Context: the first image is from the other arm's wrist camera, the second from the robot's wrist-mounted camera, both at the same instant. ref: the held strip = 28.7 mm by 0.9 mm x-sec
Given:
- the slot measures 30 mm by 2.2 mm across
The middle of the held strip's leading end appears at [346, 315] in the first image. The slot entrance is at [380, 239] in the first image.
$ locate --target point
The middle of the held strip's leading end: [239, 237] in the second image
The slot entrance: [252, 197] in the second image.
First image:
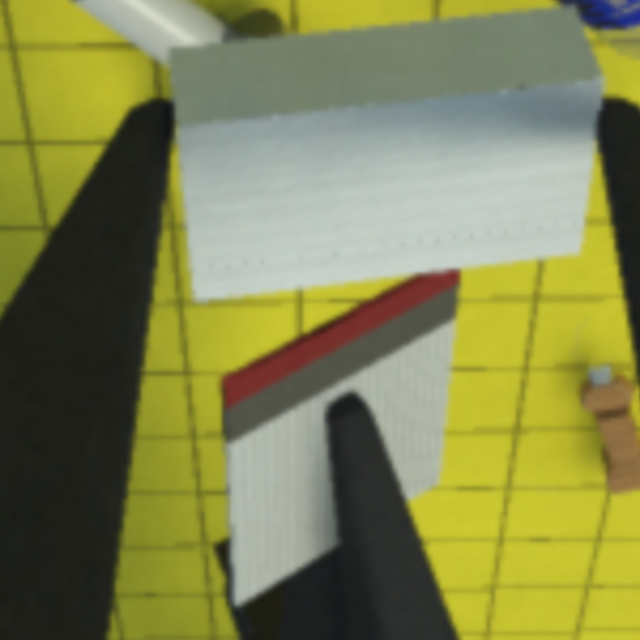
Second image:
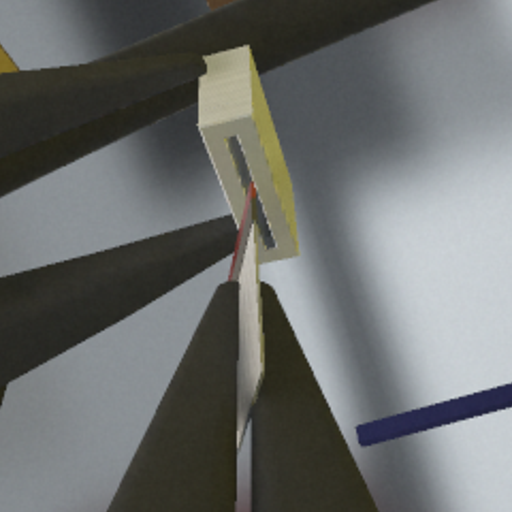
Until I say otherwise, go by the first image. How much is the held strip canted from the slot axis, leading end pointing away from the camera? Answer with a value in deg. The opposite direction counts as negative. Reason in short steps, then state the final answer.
Leading end at [346, 315]
10 mm back along its center line: [344, 376]
If it were straight, that would be at [346, 375]
The difference has a component of 0.4 px nearer to the camera
At about 7.97 px/mm, that's 0.4 / 7.97 = 0.1 mm
Its rear end leans asin(0.1 / 10) = 1° that way, so its leading end points further from the camera
=> 1
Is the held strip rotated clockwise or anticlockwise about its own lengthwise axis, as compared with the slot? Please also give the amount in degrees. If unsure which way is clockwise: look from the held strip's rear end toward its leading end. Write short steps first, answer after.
Across its leading end, its midline runs from [225, 379] to [457, 255]
Matched to the slot, that would run from [205, 331] to [482, 299]
So it's rolled about 25° clockwise
=> Clockwise, 25 degrees
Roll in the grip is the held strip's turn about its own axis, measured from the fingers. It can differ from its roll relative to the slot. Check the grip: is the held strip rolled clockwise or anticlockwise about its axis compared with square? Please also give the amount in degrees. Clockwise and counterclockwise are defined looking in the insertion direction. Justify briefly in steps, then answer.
Across its leading end, its midline runs from [225, 379] to [457, 255]
Square in the fingers, that would run from [215, 364] to [468, 268]
So it's rolled about 8° clockwise
=> Clockwise, 8 degrees
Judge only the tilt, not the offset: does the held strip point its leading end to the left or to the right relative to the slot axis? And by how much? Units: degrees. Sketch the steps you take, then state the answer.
Leading end at [346, 315]
10 mm back along its center line: [344, 376]
If it were straight, that would be at [346, 375]
The difference has a component of 1.8 px to the left
At about 9.58 px/mm, that's 1.8 / 9.58 = 0.2 mm
Its rear end leans asin(0.2 / 10) = 1° that way, so its leading end points to the right
=> Right, 1 degree
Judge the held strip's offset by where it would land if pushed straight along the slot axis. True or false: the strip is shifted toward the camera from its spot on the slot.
True
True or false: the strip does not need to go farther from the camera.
False
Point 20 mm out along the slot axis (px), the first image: [378, 361]
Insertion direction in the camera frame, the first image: [0.00, -0.76, -0.65]
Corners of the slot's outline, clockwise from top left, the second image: [225, 139], [237, 136], [276, 248], [266, 250]
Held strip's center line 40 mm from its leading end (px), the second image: [245, 415]
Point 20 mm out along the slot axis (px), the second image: [256, 270]
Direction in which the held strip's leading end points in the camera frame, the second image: [-0.02, -0.70, 0.71]
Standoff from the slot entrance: 6.2 mm
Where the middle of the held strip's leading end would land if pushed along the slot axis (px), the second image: [239, 216]
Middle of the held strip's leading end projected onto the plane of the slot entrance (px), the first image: [345, 275]
